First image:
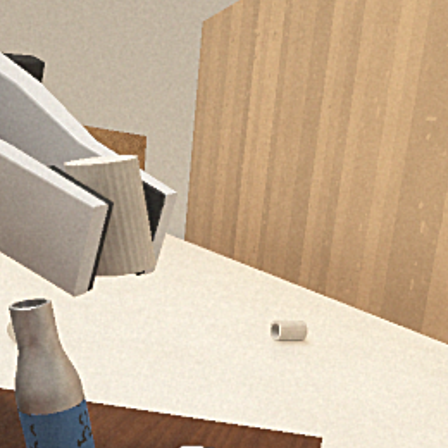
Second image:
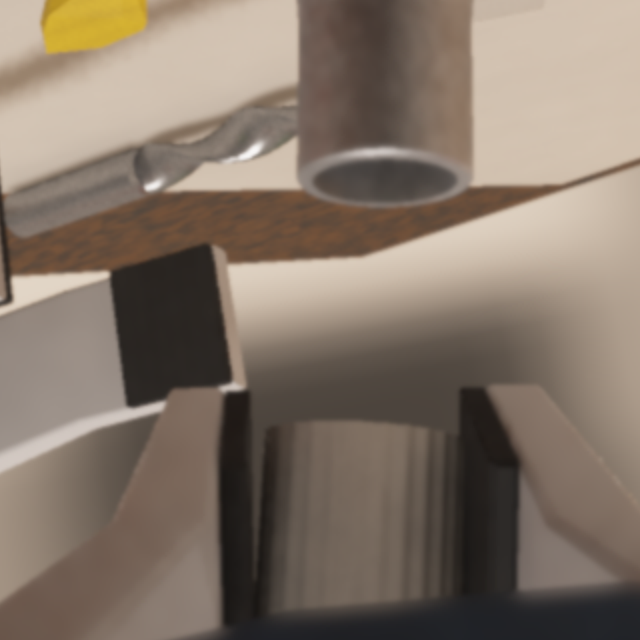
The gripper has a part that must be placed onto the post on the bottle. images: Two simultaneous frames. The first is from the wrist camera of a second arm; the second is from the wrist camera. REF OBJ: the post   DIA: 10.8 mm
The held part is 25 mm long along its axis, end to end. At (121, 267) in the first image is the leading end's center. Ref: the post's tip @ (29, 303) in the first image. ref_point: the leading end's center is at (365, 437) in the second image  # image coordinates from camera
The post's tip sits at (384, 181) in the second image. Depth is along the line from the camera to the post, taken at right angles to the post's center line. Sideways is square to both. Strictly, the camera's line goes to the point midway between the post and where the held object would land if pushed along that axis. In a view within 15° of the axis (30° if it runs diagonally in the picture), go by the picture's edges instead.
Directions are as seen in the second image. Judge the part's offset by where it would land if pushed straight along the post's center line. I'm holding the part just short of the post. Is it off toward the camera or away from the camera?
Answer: It's off away from the camera.
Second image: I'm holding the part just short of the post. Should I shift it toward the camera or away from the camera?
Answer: I should shift it toward the camera.
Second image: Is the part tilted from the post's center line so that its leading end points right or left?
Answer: right
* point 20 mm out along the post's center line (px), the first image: (12, 226)
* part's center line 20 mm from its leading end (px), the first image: (105, 181)
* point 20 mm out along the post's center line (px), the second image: (385, 511)
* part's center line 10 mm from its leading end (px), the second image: (359, 564)
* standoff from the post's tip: 1.09 cm
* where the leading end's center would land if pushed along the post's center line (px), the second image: (365, 305)
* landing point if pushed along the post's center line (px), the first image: (129, 311)
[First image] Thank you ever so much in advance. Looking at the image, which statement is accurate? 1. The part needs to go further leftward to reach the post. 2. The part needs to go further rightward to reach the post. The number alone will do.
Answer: 1
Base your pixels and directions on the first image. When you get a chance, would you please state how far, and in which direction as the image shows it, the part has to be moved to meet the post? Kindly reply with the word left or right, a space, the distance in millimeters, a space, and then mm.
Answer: left 23.4 mm
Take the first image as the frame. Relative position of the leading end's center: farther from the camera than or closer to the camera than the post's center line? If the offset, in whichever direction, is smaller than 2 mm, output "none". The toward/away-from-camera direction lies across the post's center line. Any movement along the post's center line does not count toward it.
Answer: closer
